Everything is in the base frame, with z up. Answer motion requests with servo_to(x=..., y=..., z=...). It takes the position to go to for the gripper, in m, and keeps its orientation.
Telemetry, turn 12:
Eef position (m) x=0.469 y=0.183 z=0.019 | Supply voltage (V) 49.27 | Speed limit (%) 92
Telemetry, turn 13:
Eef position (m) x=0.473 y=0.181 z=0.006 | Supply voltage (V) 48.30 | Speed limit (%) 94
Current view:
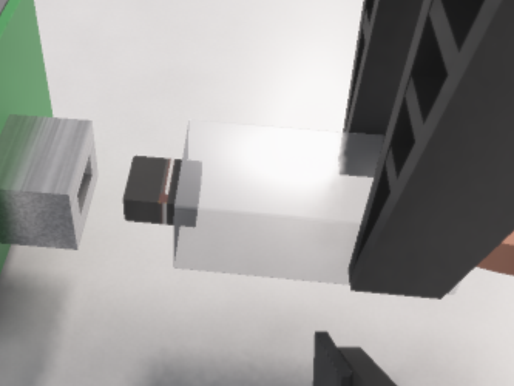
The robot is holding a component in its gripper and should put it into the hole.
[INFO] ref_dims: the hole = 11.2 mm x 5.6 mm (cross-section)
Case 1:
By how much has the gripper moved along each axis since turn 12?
x=0.004 y=-0.002 z=-0.013
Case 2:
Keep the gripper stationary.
servo_to(x=0.473, y=0.181, z=0.006)
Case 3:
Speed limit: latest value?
94%
